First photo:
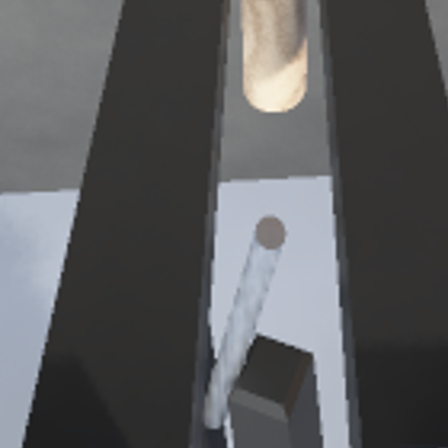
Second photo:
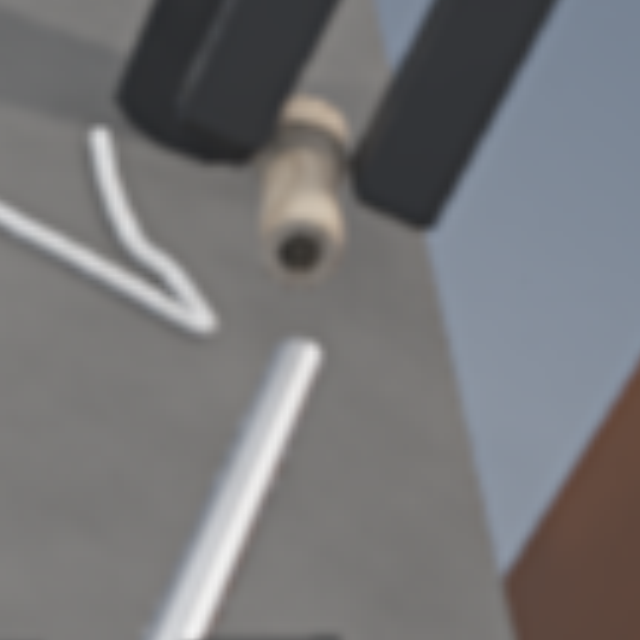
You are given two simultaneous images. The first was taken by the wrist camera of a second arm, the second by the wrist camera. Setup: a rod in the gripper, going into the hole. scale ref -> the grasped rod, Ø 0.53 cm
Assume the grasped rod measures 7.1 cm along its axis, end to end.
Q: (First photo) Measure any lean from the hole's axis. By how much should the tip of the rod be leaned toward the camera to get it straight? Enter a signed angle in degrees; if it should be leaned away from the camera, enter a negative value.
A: -10°
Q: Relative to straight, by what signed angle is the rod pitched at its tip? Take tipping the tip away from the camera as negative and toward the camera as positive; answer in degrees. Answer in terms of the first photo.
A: +10°
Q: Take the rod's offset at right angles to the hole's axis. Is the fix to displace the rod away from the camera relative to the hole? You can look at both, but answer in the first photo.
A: Yes
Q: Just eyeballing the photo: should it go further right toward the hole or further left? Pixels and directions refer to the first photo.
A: It should go further right.
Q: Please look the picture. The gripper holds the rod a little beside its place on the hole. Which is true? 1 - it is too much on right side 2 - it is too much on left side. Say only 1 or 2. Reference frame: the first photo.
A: 2
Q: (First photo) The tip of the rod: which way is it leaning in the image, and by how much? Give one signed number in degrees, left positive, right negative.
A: -10°
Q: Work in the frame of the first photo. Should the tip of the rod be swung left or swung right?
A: It should be swung left.
